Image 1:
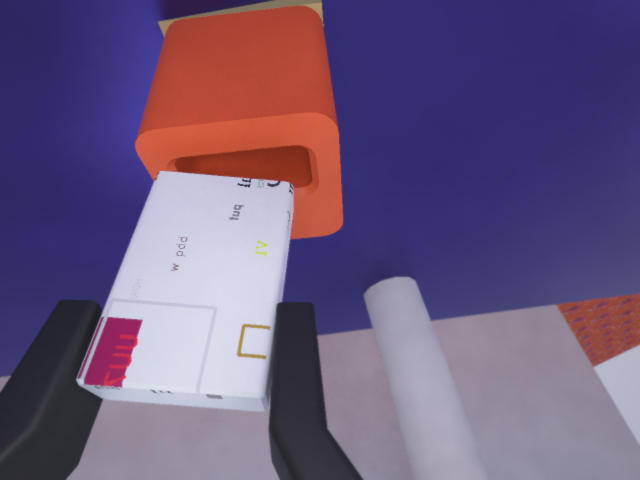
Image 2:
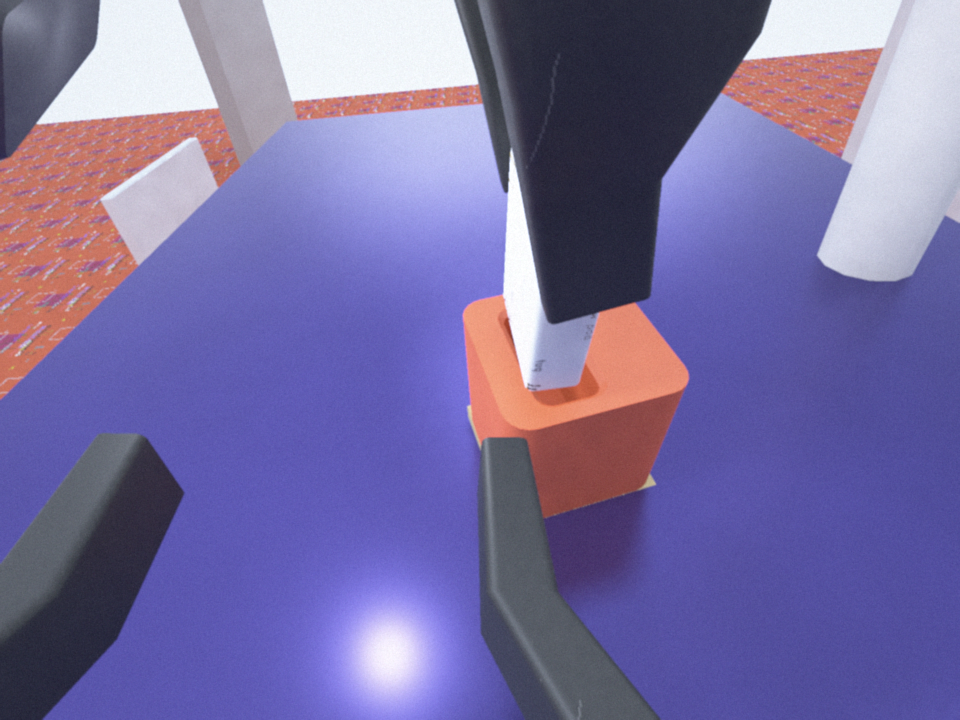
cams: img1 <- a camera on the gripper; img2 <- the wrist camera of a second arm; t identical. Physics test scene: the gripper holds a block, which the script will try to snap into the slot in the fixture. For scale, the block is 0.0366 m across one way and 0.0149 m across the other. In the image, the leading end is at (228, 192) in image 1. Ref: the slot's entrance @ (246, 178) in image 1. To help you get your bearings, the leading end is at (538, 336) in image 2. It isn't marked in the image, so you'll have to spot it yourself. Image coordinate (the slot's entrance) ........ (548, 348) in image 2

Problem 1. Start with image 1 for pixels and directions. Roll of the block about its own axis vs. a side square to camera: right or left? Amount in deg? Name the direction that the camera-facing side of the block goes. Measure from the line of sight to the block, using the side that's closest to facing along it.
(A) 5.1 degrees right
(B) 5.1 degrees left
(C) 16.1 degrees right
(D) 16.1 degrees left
D
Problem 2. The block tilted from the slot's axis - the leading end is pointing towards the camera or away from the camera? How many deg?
towards, 2.0 degrees
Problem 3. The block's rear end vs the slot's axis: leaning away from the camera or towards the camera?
away
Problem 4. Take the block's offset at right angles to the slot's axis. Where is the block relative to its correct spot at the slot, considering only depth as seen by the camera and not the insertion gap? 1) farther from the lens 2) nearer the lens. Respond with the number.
2
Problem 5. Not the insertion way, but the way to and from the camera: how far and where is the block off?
3.9 mm too close to the camera
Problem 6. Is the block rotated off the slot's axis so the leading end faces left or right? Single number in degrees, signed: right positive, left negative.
+7.4
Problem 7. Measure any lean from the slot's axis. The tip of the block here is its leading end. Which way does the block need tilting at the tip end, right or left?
Left
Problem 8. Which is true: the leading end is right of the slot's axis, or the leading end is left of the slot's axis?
left
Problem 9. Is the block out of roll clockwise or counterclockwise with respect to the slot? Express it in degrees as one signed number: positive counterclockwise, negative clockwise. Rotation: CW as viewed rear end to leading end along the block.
-7.9
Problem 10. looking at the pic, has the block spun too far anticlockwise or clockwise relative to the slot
clockwise
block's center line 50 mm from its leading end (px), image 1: (183, 372)
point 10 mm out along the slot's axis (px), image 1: (244, 203)
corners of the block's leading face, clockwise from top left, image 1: (159, 170), (290, 181), (290, 212), (172, 202)
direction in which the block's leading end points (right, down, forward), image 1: [0.06, -0.83, 0.56]
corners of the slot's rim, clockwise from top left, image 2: (500, 313), (552, 302), (604, 388), (544, 404)
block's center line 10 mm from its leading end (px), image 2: (542, 313)
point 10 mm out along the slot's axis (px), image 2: (550, 324)
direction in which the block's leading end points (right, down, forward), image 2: [0.00, 0.58, 0.81]
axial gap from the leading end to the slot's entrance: 9.6 mm
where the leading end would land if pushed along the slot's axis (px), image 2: (537, 359)
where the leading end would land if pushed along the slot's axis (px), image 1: (230, 167)
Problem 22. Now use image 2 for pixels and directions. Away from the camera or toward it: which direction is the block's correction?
Away from the camera.
